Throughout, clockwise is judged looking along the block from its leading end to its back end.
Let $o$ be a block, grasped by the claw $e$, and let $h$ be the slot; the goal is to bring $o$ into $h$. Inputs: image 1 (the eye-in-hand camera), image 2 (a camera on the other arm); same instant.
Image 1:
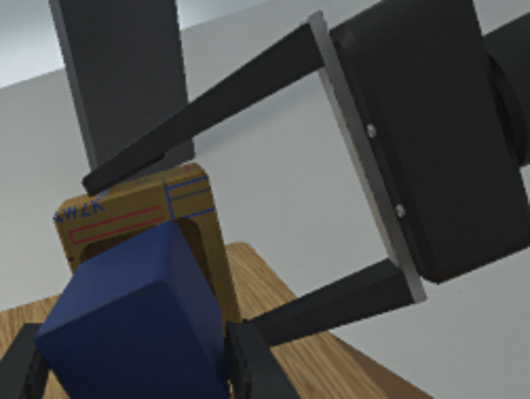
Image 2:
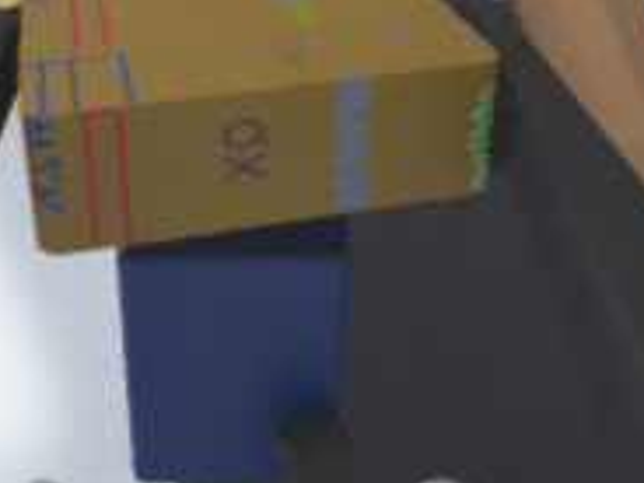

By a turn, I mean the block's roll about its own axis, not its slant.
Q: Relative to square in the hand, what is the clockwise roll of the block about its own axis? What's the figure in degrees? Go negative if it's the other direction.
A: 28
